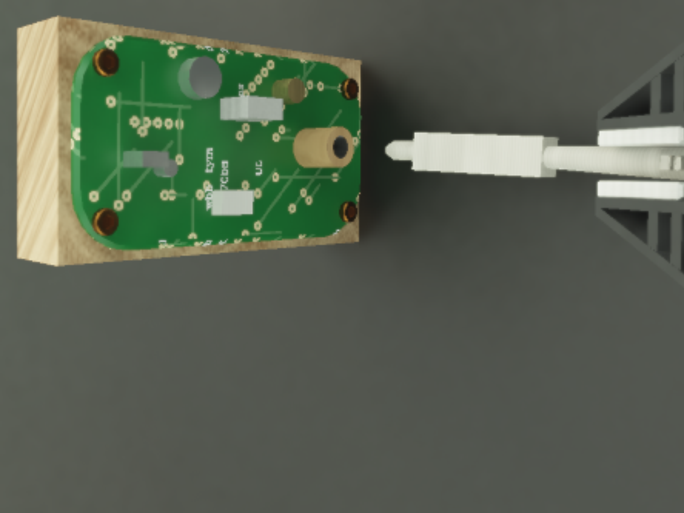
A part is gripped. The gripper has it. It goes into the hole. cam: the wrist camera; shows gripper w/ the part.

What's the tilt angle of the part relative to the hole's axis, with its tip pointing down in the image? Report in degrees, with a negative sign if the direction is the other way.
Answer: -2.8
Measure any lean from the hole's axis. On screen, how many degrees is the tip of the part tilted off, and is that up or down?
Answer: 2.8°, up
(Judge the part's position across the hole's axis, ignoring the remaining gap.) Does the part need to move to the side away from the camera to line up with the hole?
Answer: No
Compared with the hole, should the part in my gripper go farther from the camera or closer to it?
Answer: It should go closer to the camera.
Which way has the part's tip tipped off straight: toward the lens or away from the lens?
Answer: Away from the lens, by 3.4°.
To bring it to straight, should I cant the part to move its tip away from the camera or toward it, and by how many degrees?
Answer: Tip toward the camera, 3.4°
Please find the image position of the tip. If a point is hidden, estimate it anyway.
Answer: (389, 149)
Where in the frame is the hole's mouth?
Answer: (340, 147)
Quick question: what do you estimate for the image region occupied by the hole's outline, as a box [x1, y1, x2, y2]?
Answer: [333, 136, 347, 157]
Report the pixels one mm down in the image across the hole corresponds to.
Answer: 4.9
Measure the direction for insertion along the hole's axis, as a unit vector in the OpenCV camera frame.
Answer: [-0.64, -0.02, 0.77]
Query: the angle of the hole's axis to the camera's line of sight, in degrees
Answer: 48.1°
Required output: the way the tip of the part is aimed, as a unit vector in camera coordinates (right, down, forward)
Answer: [-0.59, -0.08, 0.80]
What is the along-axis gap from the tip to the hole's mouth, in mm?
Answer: 5.3 mm
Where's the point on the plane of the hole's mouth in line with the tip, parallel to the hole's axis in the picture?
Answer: (369, 150)
